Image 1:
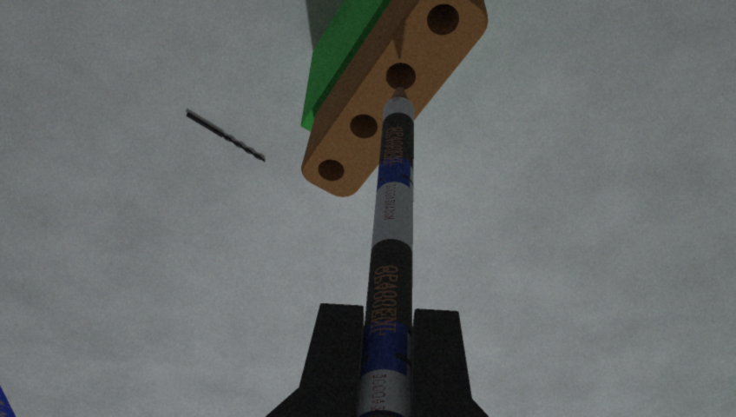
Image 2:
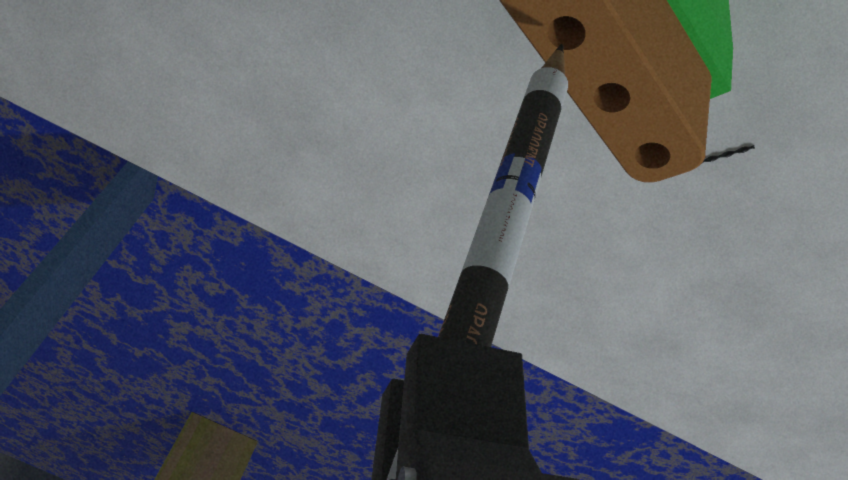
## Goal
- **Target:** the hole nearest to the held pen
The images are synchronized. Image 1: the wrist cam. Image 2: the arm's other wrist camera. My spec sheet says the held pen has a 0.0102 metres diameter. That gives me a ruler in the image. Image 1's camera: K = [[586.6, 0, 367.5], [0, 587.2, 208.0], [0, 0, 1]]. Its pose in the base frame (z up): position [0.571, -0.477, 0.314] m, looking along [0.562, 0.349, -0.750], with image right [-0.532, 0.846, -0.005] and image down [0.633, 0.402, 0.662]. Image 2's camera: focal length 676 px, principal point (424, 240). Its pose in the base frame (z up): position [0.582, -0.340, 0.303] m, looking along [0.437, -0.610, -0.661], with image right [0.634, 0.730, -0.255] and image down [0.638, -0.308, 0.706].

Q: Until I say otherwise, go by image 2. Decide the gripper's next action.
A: It's lined up and straight, so guide it straight in.
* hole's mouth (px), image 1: (400, 76)
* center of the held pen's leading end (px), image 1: (400, 84)
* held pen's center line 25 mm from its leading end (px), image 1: (398, 120)
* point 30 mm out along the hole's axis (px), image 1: (398, 118)
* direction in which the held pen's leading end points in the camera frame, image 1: [0.07, -0.63, 0.77]
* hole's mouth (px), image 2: (566, 33)
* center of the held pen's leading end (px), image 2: (561, 45)
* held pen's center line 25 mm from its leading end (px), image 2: (544, 98)
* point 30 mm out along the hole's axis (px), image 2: (545, 94)
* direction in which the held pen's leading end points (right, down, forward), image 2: [0.31, -0.73, 0.62]
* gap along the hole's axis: 6.7 mm
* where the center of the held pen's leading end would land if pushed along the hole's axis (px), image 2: (565, 33)
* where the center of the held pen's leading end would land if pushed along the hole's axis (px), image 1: (400, 76)
